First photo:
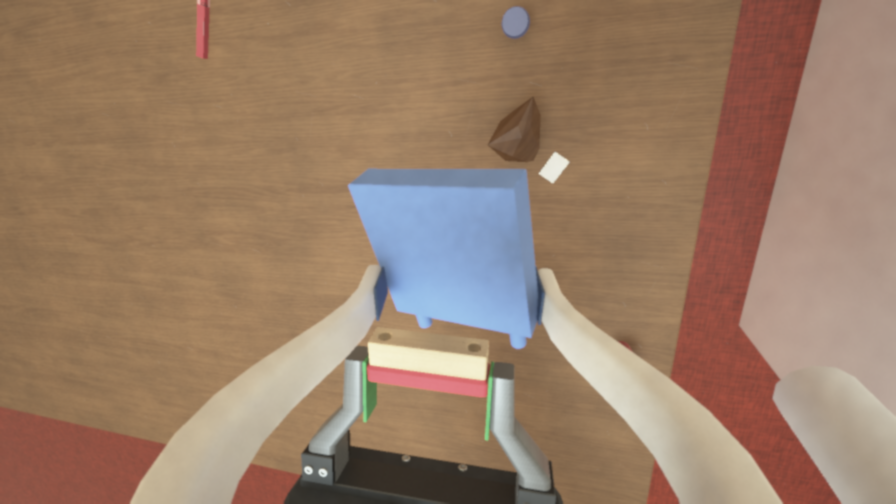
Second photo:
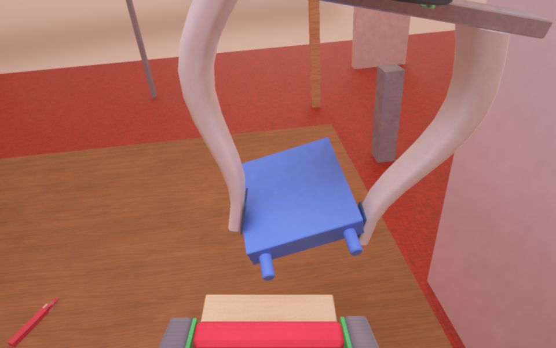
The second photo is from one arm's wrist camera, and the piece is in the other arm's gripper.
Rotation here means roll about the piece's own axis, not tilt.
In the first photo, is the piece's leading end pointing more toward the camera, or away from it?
Away

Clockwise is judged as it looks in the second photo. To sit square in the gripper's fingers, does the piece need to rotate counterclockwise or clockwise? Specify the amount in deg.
Clockwise, 23°

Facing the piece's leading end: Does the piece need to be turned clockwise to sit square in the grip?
Yes

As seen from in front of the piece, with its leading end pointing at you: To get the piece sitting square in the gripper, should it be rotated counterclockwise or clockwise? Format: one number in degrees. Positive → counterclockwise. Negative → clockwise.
-23

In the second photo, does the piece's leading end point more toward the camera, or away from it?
Toward

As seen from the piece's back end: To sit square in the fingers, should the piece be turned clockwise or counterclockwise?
Counterclockwise
